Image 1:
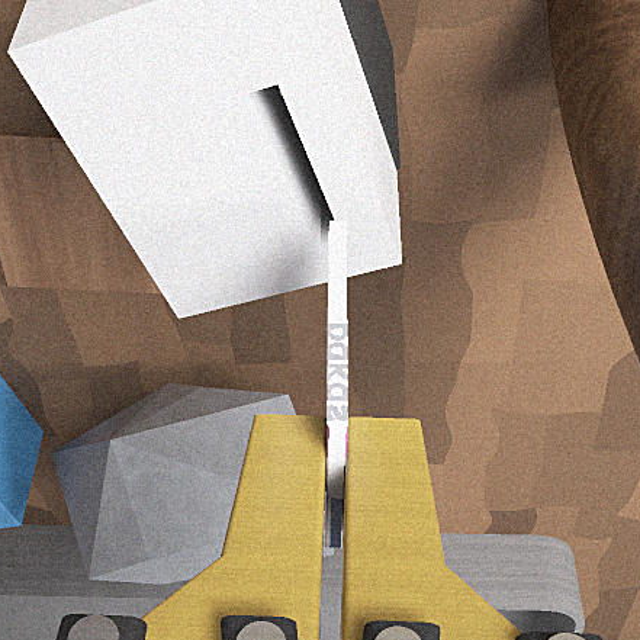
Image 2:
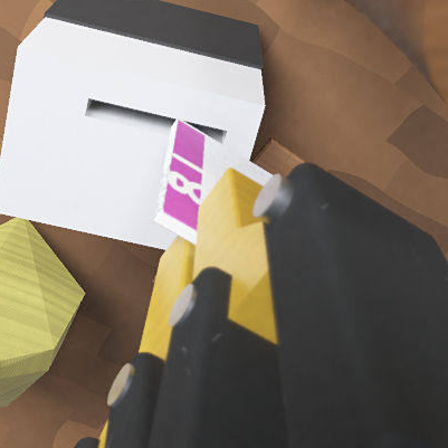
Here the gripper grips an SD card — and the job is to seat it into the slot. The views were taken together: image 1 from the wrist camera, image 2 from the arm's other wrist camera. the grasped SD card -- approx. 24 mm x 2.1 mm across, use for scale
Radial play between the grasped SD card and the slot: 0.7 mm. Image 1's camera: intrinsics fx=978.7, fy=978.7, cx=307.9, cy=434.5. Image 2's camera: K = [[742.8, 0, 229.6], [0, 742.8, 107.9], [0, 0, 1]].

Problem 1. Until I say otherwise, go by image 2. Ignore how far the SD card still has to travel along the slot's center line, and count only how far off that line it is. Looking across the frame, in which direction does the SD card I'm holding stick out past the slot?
To the right.
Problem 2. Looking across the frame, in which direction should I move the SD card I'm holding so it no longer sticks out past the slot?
To the left.
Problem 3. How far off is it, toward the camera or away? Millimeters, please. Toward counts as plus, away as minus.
-1.9 mm
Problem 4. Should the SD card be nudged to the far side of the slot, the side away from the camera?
No
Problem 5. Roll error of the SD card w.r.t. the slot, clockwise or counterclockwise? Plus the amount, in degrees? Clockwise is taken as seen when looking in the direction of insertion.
19 degrees clockwise
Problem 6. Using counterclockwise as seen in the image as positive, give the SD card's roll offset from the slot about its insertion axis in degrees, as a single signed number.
-19
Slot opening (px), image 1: x=300, y=175
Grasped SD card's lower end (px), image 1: x=335, y=291
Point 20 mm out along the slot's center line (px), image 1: x=296, y=286
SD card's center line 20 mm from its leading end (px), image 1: x=335, y=409
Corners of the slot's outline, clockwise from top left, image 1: x=249, y=93, x=277, y=84, x=345, y=246, x=320, y=252
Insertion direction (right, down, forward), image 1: [0.02, -0.79, 0.62]
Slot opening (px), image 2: x=156, y=123
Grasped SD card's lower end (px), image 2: x=233, y=157
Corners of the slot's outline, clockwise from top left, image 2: x=88, y=98, x=227, y=130, x=222, y=148, x=84, y=116
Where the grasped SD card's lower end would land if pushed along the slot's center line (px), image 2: x=233, y=142
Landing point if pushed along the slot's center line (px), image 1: x=335, y=258
